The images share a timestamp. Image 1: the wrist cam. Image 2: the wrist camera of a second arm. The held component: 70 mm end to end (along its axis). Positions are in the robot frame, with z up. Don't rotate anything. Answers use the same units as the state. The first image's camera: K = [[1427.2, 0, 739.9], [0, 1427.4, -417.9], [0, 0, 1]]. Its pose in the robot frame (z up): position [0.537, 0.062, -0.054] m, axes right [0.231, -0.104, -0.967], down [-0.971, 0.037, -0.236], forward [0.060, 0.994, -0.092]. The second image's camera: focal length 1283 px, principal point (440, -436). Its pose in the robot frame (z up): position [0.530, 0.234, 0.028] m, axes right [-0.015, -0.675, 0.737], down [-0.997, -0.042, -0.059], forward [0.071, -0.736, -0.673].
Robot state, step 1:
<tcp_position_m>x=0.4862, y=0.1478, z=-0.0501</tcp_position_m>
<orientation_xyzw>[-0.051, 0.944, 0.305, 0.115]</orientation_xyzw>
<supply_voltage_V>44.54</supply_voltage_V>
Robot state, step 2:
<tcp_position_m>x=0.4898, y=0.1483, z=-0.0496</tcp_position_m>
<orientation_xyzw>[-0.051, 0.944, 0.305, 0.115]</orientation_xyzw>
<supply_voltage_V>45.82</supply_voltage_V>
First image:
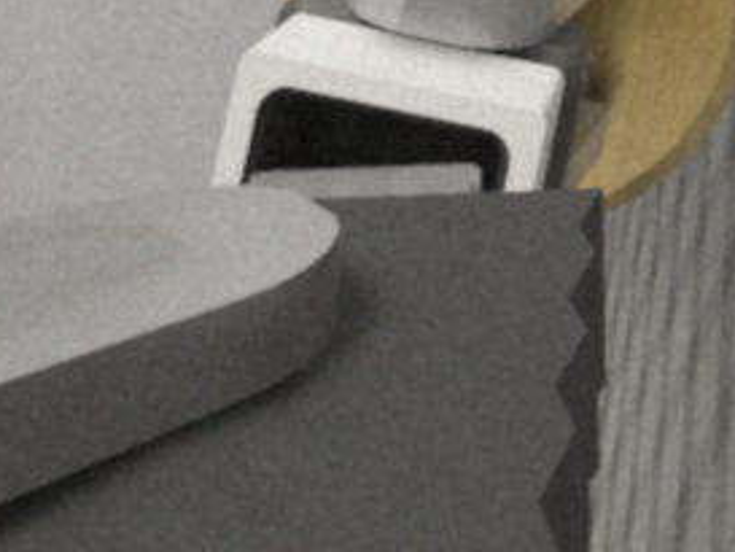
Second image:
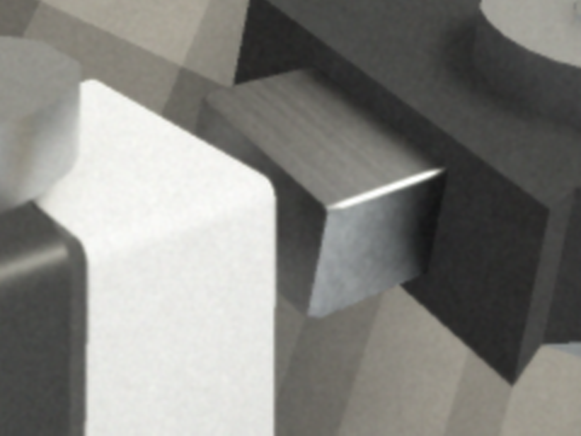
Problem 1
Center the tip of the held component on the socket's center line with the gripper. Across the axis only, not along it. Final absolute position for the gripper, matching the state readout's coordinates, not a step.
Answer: x=0.4893, y=0.1485, z=-0.0479
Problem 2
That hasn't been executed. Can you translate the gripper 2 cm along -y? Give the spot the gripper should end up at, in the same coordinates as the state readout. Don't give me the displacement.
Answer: x=0.4898, y=0.1283, z=-0.0496
